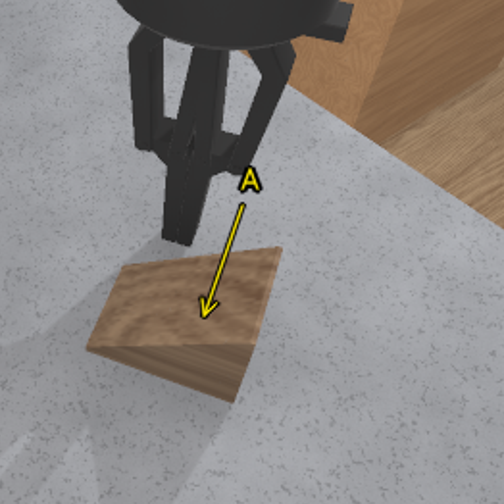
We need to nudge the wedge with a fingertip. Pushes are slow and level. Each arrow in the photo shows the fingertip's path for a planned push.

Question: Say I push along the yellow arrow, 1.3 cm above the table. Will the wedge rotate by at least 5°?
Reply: No
